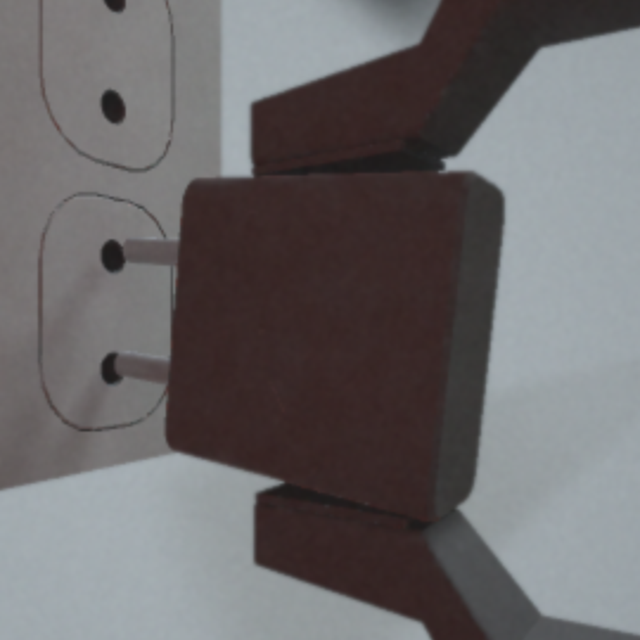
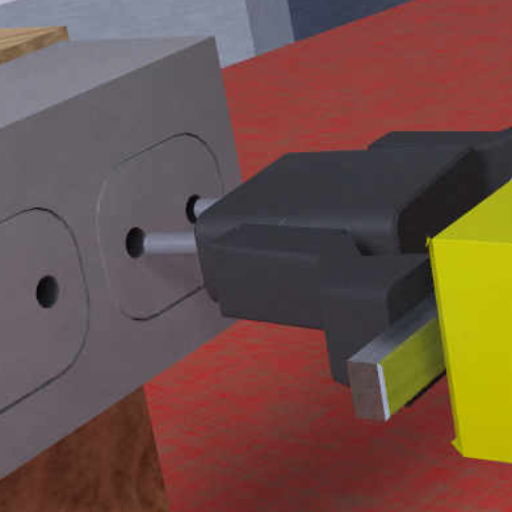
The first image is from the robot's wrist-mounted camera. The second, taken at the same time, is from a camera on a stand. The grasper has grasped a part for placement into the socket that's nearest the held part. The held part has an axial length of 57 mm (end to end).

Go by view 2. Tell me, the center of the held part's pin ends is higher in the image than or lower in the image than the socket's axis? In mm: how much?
lower, 0.1 mm
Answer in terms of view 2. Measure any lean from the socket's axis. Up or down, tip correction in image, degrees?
Up 2.5°
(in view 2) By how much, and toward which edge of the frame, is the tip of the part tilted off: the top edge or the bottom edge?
2.5° toward the bottom edge
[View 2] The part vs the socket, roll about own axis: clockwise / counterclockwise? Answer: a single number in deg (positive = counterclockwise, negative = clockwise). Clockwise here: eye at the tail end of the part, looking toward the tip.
+0.8
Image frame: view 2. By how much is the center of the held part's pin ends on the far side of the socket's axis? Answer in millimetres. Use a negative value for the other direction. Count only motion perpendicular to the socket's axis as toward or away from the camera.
-1.0
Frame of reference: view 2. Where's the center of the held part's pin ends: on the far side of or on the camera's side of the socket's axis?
camera's side
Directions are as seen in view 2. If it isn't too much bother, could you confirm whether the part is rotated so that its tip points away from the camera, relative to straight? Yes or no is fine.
No
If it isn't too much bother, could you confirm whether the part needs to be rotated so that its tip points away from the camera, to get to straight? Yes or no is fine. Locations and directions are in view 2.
Yes
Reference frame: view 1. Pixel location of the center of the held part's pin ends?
(125, 306)
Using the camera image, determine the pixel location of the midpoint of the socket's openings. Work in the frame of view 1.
(113, 313)
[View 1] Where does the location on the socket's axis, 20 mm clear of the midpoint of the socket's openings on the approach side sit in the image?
(207, 310)
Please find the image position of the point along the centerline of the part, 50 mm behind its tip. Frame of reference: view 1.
(414, 342)
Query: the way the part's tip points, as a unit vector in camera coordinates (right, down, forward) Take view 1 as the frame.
[-0.80, -0.11, 0.58]
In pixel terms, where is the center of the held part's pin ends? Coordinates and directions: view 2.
(173, 226)
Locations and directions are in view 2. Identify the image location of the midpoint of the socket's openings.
(166, 225)
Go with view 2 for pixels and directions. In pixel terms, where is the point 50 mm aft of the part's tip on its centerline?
(409, 221)
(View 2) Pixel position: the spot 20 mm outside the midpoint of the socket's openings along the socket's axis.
(250, 228)
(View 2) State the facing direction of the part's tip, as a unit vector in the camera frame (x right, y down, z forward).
[-0.91, 0.03, 0.41]
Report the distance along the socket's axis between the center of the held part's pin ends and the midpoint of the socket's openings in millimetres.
2.7 mm
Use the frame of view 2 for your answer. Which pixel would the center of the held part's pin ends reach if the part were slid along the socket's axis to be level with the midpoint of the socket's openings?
(162, 226)
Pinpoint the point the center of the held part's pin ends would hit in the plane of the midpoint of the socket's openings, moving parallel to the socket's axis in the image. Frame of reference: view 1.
(114, 307)
